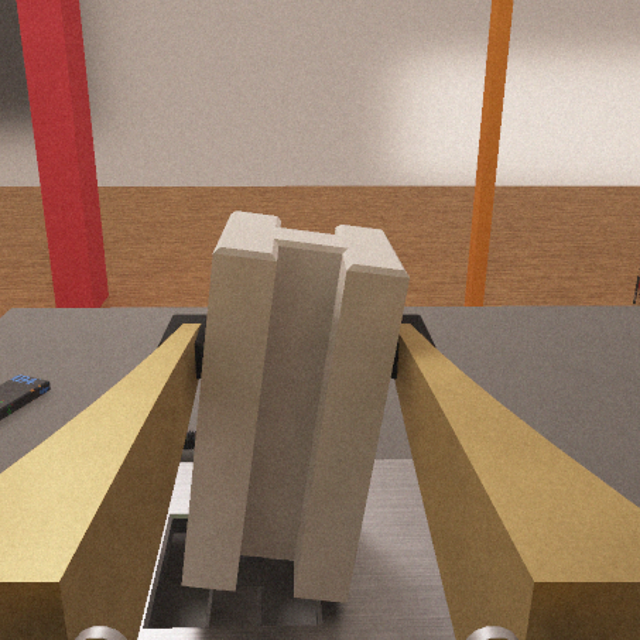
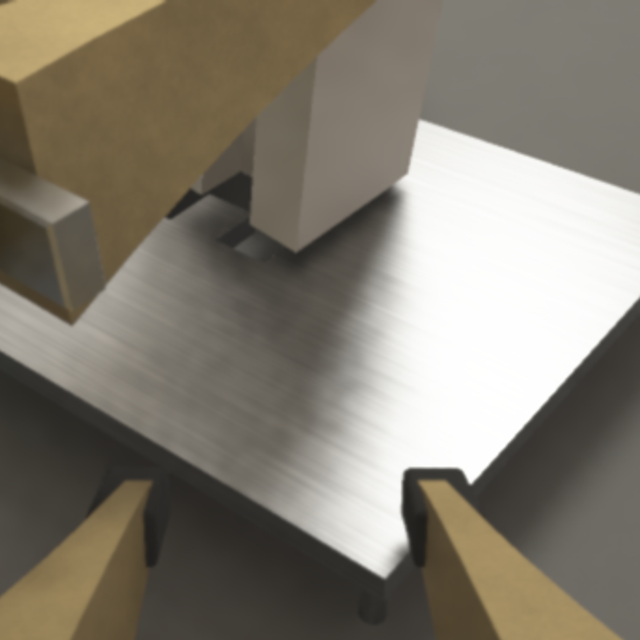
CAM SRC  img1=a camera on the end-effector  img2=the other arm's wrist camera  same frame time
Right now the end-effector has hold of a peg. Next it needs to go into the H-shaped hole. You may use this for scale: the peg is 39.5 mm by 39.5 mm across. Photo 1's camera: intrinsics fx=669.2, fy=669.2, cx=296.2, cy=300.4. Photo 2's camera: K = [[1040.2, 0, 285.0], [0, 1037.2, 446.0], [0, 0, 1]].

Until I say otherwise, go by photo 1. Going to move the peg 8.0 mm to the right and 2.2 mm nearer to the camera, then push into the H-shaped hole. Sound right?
No. That move goes the wrong way. Tilt the peg's back end 7.5° to the left, pivoting on its lower end. Shift the peg 8.0 mm to the left and 2.2 mm nearer to the camera. Then slide it straight in.
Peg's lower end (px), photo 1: (267, 543)
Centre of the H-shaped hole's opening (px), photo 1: (237, 563)
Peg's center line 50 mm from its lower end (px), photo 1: (291, 373)
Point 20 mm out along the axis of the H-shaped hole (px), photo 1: (235, 499)
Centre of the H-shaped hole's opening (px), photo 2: (251, 186)
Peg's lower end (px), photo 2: (285, 176)
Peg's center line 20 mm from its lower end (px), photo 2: (292, 96)
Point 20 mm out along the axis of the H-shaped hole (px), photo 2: (246, 105)
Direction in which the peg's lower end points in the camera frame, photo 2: [-0.08, 0.64, 0.76]
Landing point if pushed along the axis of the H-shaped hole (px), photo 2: (285, 192)
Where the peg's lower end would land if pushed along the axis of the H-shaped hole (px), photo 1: (267, 555)
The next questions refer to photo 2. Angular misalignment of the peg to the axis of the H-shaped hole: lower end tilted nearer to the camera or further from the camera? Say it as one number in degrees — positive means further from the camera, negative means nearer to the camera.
+4.3
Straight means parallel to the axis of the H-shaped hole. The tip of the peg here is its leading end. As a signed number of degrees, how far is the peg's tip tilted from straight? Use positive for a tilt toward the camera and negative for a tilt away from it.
-4.3°
